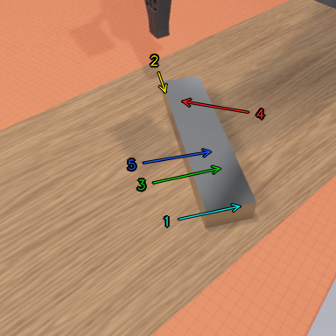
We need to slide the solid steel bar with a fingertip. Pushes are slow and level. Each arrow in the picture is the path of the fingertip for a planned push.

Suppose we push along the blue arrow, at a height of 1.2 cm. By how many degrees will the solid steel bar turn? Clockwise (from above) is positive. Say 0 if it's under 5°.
-19
